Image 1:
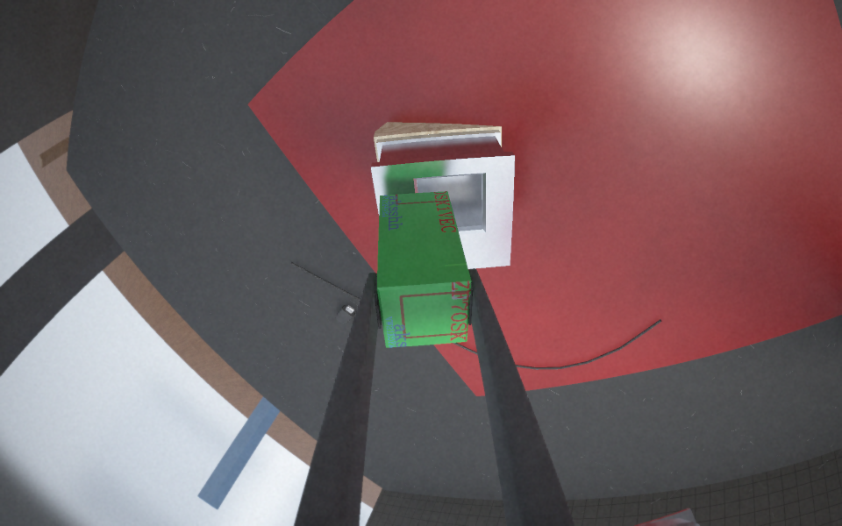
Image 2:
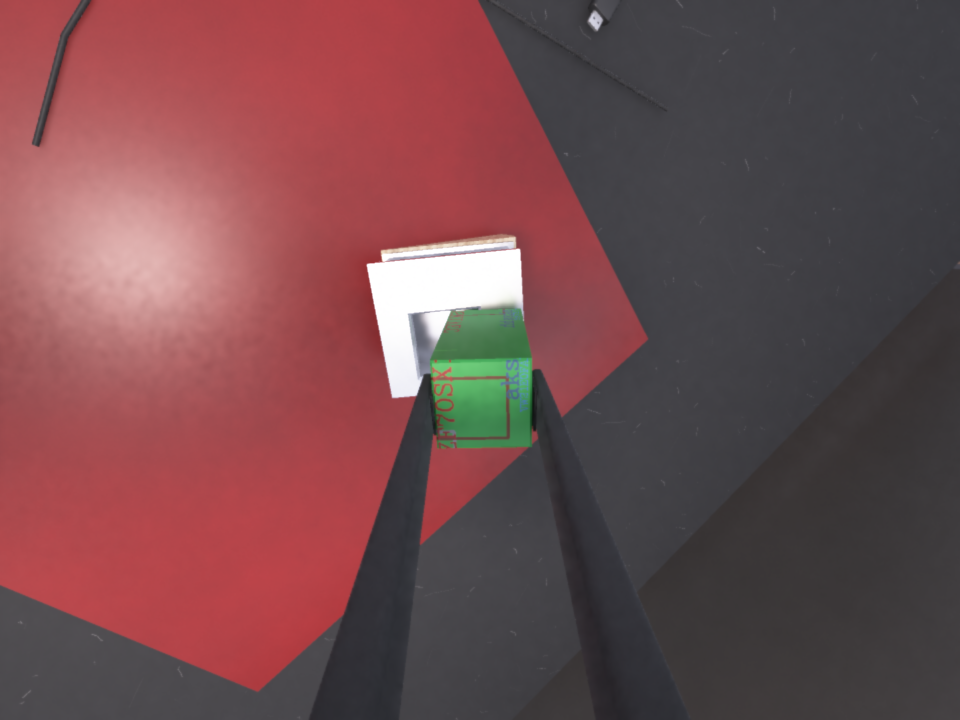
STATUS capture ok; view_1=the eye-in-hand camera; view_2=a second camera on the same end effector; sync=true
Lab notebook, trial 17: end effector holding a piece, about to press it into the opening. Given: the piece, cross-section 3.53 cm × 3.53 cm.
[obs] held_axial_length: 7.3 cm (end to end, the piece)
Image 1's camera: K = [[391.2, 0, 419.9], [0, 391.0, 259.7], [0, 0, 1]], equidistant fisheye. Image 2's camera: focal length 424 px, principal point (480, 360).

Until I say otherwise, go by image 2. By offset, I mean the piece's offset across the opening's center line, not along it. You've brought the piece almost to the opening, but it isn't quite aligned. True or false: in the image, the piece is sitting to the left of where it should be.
False

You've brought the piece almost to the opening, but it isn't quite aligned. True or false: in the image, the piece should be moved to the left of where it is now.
True

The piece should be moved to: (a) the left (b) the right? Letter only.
a

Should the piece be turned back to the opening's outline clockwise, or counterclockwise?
counterclockwise

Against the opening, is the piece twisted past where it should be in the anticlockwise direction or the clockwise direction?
clockwise

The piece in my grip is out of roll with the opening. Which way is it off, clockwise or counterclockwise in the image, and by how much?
Clockwise, by 3.2°.

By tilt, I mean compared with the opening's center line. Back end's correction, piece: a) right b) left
a

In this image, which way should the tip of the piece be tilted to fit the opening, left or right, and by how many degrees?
Left, 2.7 degrees

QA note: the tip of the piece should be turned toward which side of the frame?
Left

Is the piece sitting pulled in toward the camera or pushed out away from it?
Pulled in toward the camera, 5 mm.

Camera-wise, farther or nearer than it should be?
Nearer

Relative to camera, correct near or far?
Far
